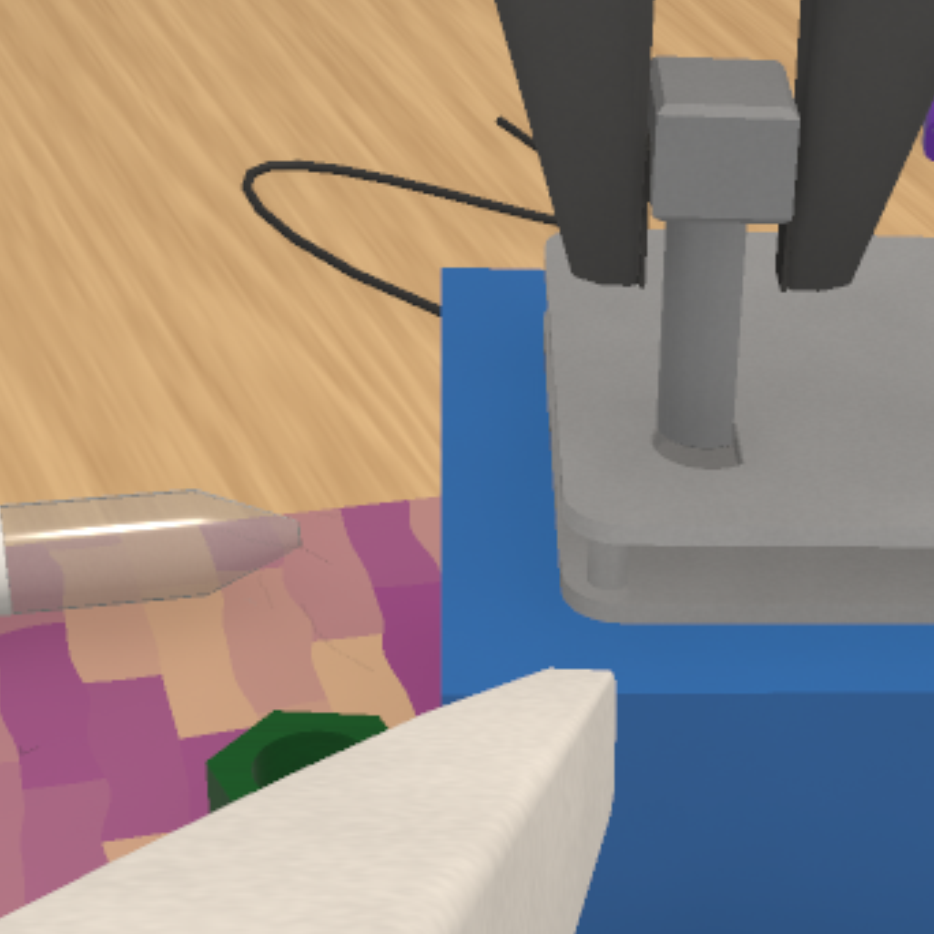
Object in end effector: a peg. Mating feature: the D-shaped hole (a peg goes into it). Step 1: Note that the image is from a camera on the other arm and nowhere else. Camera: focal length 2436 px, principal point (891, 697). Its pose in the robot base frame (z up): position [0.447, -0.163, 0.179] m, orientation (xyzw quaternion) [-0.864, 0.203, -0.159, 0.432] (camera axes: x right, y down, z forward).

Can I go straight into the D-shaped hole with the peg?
Yes. It's lined up and straight, so push it straight in.

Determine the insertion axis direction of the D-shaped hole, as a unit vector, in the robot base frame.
[0.00, 0.00, -1.00]

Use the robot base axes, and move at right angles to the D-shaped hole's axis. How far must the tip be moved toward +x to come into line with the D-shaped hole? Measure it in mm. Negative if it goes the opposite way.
0.4

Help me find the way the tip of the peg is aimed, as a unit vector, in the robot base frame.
[0.00, 0.00, -1.00]

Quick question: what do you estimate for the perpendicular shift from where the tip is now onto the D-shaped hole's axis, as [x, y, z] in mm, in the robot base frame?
[0.4, -0.2, 0.0]
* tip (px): (702, 426)
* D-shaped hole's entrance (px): (705, 441)
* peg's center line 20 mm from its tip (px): (711, 277)
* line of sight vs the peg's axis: 61°
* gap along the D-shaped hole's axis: 2.1 mm
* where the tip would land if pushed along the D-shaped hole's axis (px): (701, 441)
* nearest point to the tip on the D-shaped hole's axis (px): (706, 426)
